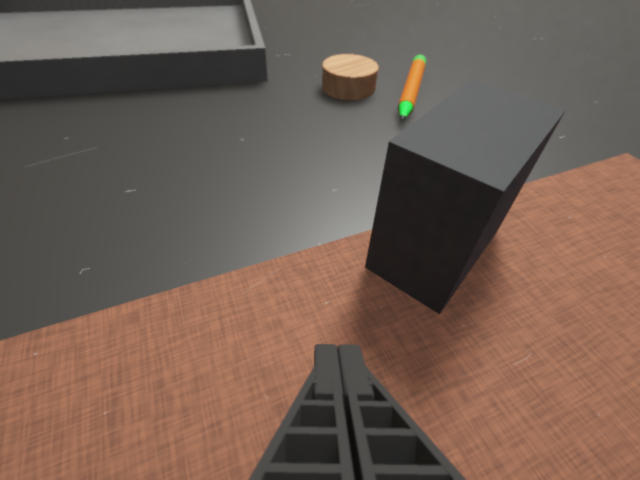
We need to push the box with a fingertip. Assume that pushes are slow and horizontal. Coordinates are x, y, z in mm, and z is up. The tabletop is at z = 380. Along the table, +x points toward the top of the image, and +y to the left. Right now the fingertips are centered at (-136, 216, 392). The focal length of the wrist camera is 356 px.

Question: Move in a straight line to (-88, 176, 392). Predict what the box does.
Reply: It slides along with almost no turn.

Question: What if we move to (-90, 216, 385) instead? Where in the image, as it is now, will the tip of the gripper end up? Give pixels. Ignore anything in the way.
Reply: (333, 275)

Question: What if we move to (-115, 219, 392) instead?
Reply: (328, 310)

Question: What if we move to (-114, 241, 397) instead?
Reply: (278, 302)

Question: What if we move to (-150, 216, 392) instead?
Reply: (338, 391)

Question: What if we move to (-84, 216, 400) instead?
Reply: (334, 247)
